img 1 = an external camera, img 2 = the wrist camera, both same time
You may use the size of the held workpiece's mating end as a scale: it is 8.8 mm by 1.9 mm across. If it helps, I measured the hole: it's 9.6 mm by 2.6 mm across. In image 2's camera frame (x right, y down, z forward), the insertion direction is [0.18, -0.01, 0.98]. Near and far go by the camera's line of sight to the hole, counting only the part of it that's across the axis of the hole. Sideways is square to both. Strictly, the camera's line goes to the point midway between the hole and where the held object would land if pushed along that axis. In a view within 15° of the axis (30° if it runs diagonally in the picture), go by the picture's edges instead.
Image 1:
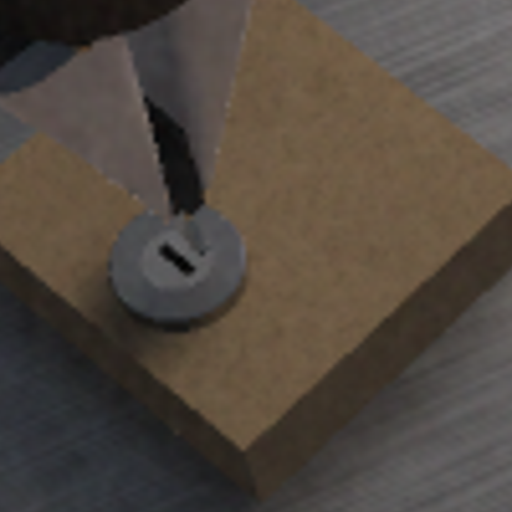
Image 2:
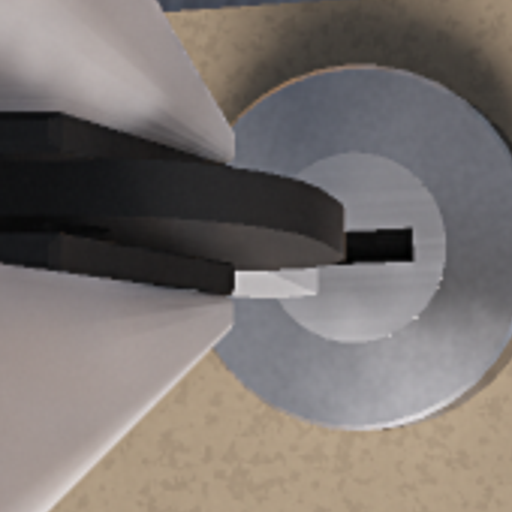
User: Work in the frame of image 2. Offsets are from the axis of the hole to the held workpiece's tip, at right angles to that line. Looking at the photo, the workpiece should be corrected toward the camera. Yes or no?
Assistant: Yes
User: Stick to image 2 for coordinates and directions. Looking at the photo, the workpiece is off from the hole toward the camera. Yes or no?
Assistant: No
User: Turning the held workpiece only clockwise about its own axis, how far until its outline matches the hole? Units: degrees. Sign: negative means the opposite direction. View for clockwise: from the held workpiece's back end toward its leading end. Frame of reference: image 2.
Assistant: -2.6
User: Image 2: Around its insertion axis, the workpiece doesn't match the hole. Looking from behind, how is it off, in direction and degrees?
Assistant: Clockwise by 2.6°
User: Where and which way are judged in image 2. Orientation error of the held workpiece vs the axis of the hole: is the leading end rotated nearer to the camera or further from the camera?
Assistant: Further
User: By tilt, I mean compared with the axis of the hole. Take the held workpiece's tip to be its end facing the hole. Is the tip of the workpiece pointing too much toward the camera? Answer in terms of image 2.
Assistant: No
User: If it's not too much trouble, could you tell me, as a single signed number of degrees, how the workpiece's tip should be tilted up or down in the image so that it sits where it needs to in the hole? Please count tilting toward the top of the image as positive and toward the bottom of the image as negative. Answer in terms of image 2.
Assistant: +4.1°
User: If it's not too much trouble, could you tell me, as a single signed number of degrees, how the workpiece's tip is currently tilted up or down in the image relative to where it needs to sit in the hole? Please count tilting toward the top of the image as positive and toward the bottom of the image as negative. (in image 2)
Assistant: -4.1°
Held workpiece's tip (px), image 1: (198, 248)
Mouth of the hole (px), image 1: (176, 259)
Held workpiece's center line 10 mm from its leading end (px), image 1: (185, 223)
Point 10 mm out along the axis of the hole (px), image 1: (168, 235)
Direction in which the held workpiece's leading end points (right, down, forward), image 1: [0.09, 0.45, 0.89]
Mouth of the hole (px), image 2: (354, 247)
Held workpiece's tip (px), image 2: (268, 285)
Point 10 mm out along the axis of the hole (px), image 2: (313, 237)
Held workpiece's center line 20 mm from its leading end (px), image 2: (191, 252)
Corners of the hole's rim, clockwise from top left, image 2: (294, 233), (412, 227), (414, 261), (296, 267)
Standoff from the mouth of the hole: 6.3 mm
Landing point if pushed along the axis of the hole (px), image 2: (296, 289)
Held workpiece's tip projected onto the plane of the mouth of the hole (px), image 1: (203, 263)
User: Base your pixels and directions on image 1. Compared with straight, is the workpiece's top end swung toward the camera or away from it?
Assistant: The top end is swung away from the camera.
